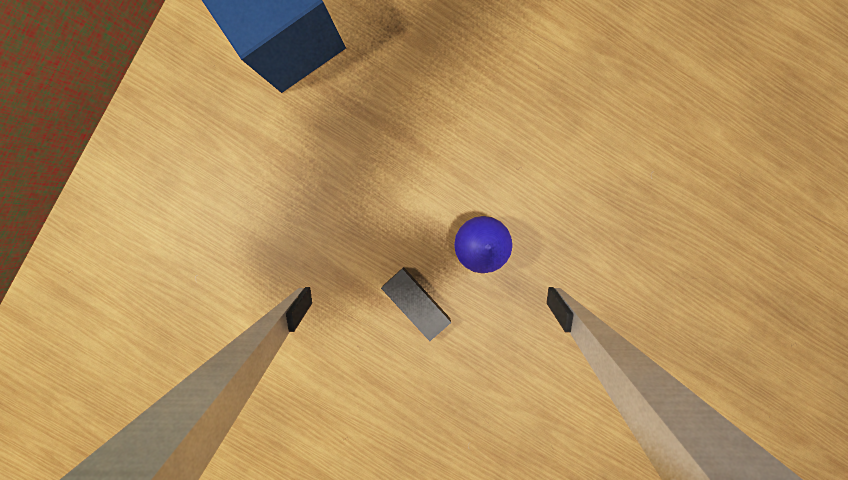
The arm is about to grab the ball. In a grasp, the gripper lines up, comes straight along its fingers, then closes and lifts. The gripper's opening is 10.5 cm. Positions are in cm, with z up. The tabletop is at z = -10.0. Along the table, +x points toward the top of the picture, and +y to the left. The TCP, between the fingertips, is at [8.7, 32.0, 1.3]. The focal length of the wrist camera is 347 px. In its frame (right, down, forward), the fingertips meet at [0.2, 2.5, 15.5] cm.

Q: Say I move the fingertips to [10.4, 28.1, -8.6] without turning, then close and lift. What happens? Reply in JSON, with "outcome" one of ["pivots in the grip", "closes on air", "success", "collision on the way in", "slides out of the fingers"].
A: {"outcome": "success"}
